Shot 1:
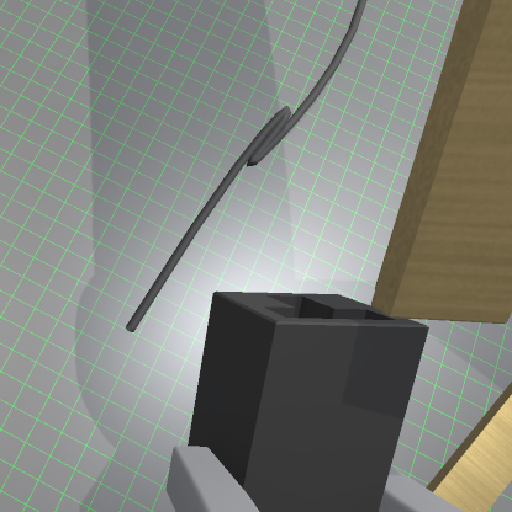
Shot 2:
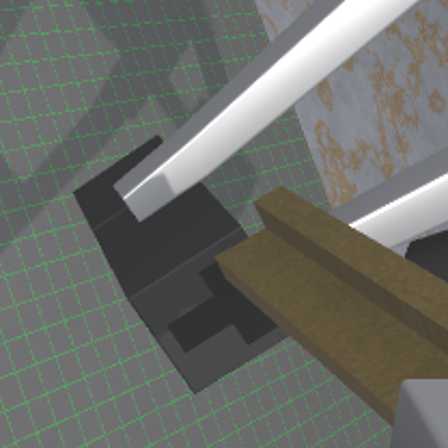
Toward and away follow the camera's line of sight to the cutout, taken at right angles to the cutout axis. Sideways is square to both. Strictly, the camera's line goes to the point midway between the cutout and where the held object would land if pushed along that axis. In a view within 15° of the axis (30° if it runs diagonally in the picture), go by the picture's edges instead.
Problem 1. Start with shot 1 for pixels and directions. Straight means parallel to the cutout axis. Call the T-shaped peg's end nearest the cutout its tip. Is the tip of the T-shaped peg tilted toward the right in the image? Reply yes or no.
no
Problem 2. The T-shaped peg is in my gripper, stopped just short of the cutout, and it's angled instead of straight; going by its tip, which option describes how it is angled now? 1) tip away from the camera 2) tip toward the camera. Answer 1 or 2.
1
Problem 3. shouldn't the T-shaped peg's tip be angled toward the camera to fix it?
yes
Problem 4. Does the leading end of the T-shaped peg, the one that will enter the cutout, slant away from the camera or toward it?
away
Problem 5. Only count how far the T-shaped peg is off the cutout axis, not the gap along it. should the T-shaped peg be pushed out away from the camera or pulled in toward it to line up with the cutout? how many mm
pushed out away from the camera, 6.1 mm
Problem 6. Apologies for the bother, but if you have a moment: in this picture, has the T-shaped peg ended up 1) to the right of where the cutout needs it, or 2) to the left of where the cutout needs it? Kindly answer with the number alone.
1
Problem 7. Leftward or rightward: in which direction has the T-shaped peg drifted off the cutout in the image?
Rightward
